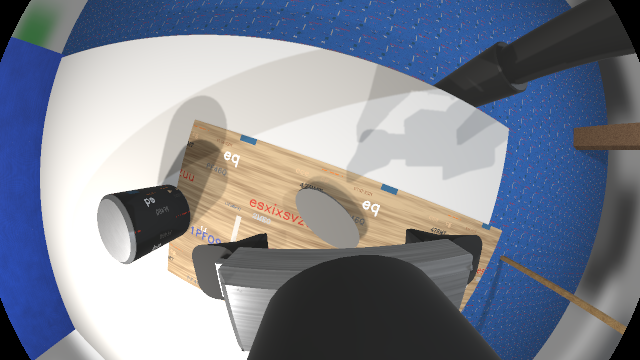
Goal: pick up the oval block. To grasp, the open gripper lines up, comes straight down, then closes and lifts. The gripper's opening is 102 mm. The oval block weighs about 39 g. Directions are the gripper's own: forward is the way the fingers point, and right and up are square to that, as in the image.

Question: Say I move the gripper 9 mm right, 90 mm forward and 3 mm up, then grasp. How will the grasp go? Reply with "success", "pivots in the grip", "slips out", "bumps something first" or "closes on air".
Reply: success
